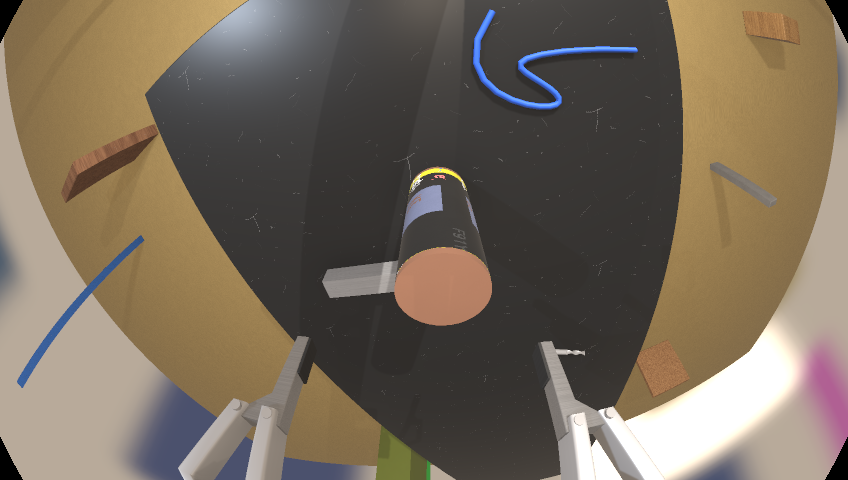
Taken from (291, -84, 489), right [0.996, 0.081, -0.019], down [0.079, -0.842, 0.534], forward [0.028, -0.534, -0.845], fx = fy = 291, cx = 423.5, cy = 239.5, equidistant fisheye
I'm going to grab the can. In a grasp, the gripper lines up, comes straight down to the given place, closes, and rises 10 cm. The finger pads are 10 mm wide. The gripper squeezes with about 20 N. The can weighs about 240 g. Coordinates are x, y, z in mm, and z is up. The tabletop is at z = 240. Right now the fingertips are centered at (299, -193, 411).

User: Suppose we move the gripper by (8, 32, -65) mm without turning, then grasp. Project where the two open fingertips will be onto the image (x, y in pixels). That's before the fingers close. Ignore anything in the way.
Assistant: (354, 220) and (533, 223)

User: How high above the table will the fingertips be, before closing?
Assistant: 106 mm

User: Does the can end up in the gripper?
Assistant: No
